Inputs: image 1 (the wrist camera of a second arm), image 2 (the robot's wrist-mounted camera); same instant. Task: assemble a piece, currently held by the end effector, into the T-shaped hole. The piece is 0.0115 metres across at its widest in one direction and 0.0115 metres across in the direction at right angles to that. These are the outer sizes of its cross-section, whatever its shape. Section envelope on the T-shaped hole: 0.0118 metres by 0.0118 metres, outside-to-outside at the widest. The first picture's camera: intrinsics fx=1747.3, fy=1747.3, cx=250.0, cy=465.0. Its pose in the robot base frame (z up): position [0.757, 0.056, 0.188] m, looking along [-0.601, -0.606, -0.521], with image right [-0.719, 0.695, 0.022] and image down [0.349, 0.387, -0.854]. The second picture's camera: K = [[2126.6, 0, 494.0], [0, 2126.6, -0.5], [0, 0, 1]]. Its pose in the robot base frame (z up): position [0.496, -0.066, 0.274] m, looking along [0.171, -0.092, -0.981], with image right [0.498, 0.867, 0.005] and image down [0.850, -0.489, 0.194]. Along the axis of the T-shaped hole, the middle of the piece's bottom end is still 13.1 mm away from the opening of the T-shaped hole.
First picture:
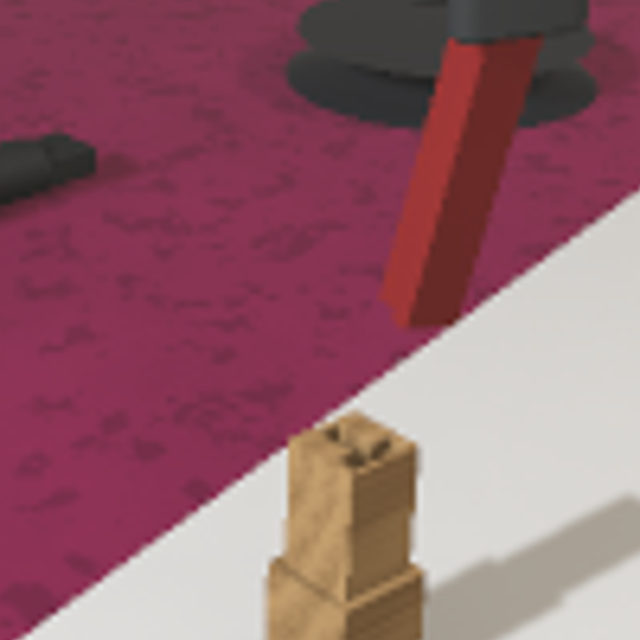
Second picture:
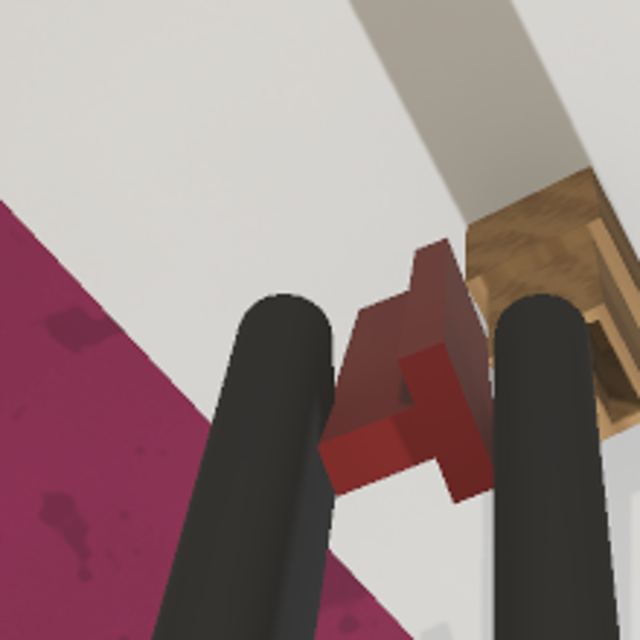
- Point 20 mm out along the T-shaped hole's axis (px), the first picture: [361, 329]
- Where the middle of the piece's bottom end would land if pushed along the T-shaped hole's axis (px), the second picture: [420, 268]

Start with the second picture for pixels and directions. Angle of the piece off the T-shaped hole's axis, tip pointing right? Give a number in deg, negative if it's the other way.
-1

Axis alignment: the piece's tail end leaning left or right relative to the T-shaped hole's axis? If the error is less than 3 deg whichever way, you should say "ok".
ok

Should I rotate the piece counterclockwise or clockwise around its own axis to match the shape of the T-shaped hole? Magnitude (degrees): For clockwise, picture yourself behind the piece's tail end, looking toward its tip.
Counterclockwise, 5 deg
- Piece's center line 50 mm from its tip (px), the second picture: [405, 398]
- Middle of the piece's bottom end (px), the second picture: [416, 307]

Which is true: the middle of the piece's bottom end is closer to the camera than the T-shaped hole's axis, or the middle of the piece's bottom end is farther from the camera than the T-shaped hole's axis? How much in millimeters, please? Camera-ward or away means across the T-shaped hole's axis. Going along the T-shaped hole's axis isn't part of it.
Closer, 14 mm

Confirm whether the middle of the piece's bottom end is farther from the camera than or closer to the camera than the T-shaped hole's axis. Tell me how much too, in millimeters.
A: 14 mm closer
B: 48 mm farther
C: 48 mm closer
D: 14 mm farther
A
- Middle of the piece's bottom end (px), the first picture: [409, 312]
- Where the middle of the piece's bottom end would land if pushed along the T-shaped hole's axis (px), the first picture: [404, 382]
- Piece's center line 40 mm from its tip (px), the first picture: [475, 78]

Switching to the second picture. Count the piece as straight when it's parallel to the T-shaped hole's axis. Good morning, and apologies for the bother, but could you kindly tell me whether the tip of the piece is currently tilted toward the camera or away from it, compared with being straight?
Away

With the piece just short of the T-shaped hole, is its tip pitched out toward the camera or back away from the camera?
Back away from the camera
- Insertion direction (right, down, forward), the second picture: [-0.01, -0.19, 0.98]
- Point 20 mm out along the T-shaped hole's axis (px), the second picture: [582, 458]
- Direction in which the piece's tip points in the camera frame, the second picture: [-0.02, 0.00, 1.00]
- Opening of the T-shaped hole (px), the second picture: [574, 386]
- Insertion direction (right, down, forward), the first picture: [-0.02, 0.85, 0.52]
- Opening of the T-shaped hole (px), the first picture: [354, 442]
